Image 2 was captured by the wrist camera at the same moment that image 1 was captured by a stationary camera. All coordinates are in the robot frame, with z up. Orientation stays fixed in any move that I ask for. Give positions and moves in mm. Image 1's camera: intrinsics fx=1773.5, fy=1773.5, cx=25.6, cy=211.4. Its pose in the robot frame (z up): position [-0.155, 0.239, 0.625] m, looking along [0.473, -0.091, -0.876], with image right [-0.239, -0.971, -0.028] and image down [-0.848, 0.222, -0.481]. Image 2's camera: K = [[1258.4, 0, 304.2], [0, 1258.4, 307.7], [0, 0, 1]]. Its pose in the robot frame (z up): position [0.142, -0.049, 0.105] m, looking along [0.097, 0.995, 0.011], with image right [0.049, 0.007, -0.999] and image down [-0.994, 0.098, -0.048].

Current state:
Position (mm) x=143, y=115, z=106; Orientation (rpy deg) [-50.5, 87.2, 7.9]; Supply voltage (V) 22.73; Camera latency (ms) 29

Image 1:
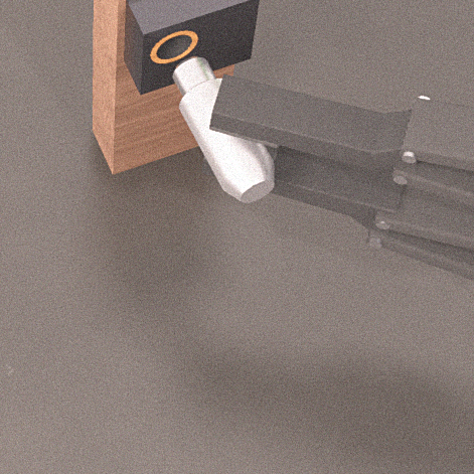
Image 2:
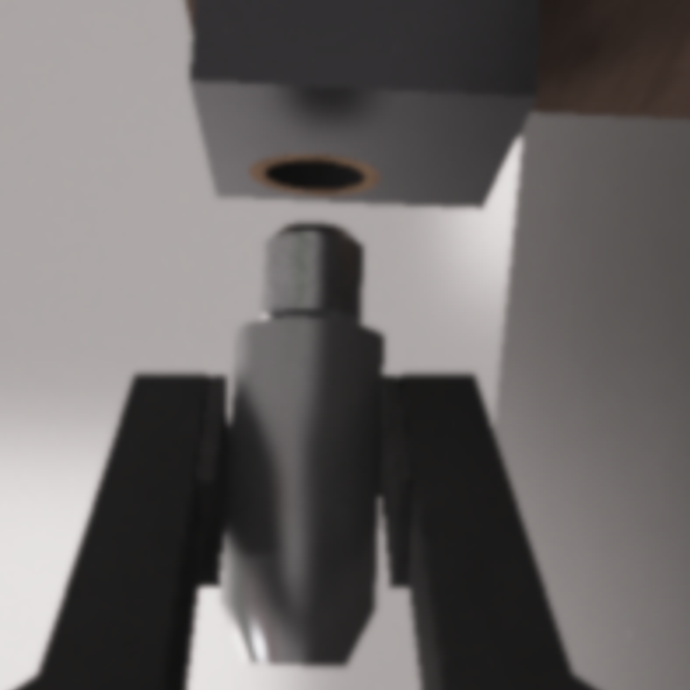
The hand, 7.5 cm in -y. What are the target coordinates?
x=143, y=40, z=106
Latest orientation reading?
[-50.5, 87.2, 7.9]
